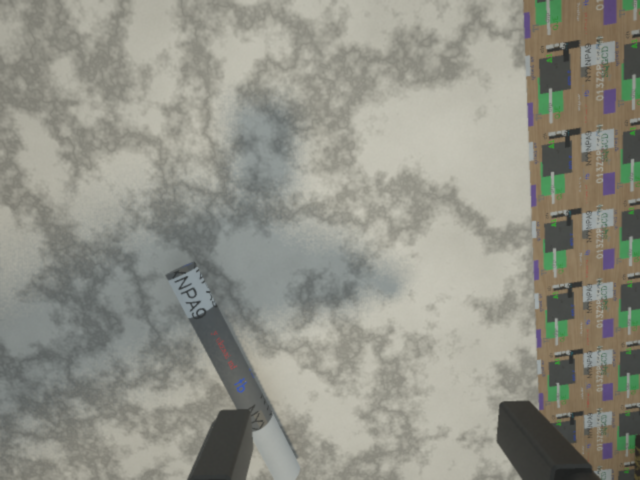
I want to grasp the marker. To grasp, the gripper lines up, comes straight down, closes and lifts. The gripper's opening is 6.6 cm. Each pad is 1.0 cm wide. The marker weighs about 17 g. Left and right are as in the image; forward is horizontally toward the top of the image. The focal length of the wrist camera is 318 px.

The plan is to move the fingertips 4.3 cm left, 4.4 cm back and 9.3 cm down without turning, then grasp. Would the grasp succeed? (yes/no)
yes

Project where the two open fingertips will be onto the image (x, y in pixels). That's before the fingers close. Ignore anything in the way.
(214, 372) and (327, 368)

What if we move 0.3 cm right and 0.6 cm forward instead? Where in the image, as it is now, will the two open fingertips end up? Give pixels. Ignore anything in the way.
(263, 408) and (510, 400)

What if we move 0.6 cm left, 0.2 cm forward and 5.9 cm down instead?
(265, 323) and (411, 319)

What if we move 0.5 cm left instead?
(234, 429) and (478, 422)

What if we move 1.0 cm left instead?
(217, 429) and (461, 422)

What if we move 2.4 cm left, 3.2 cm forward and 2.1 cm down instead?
(185, 288) and (392, 282)

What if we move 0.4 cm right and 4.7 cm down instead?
(284, 342) and (443, 337)
